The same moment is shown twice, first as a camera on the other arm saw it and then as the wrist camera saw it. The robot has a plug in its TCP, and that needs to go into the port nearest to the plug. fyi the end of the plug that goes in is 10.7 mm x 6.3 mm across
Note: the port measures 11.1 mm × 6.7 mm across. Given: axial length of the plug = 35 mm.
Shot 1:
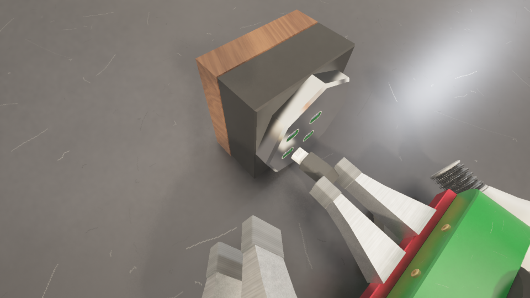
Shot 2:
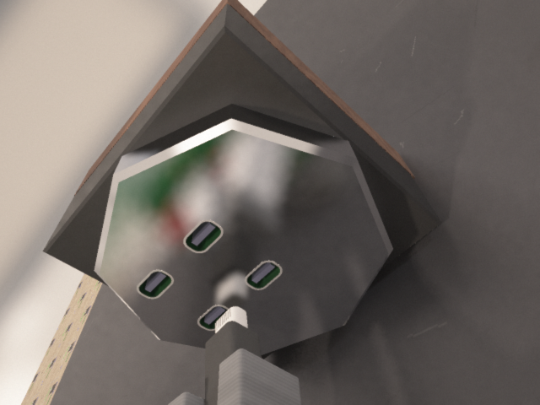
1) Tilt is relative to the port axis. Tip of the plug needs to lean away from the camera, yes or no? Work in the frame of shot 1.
Yes

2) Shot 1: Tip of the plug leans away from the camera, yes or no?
No

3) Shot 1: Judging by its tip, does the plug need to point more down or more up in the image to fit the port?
up

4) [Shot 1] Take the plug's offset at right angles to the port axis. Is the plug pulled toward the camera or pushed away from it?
pushed

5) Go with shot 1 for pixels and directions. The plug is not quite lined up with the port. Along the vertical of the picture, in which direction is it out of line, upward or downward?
Upward
